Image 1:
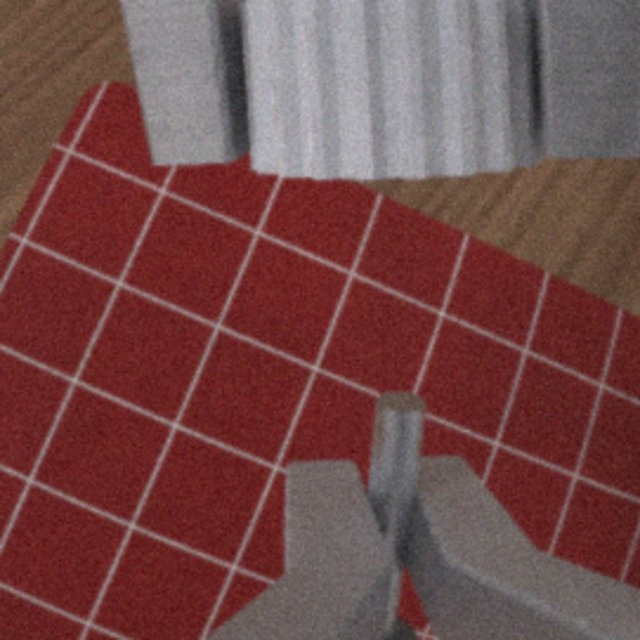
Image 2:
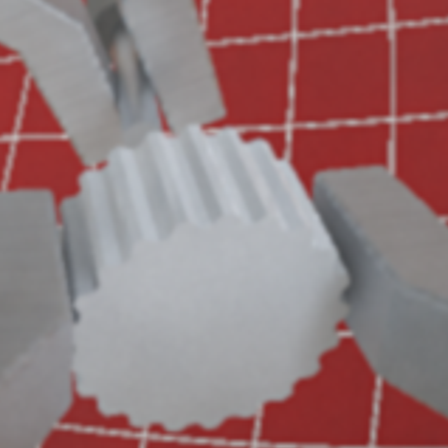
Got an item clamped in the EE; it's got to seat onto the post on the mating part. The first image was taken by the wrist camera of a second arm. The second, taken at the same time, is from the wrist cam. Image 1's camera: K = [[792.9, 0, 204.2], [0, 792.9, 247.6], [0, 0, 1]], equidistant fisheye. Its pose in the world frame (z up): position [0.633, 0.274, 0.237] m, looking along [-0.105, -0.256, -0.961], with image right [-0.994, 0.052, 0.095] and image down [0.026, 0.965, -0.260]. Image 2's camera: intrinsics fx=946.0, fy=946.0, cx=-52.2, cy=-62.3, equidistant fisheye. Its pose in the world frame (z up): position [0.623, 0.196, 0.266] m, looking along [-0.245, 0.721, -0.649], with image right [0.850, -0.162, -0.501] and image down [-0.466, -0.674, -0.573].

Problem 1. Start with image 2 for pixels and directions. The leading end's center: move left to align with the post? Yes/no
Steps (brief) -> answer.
Leading end at (179, 237), post at (143, 139)
Gap along the axis ≈ 29.4 mm
Pushed straight on, it lands at (157, 118)
Its miss has a component of 17.0 px right
Scale that way ≈ 6.72 px/mm
Offset = 17.0 / 6.72 = 2.5 mm
Final answer: Yes
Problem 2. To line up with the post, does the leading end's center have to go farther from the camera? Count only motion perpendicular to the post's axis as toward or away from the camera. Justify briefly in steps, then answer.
Image 2: leading end at (179, 237), post at (143, 139)
Image 1: leading end at (397, 160), post at (401, 401)
Let g be the gap along the axis, d the offset away from image 2's camera, and s the offset to the right in image 2
s ≈ 2.5 mm
In image 2 it looks 12.6 mm out along the axis: 0.52 g + 0.86 d - 0.01 s = 12.6
In image 1 it looks 25.5 mm out along the axis: 0.91 g + 0.41 d - 0.03 s = 25.5
Solving: g = 29.5 mm, d = -3.2 mm
Final answer: Yes
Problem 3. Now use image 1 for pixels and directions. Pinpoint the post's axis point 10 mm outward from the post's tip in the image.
(408, 323)
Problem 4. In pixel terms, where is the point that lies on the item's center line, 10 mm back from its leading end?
(392, 67)
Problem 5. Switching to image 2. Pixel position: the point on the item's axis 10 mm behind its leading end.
(196, 288)
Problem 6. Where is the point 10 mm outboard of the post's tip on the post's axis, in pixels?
(149, 175)
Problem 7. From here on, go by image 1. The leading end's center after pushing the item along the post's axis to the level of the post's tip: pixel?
(381, 411)
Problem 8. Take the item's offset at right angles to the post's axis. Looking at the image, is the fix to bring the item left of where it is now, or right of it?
The fix is to bring it right.
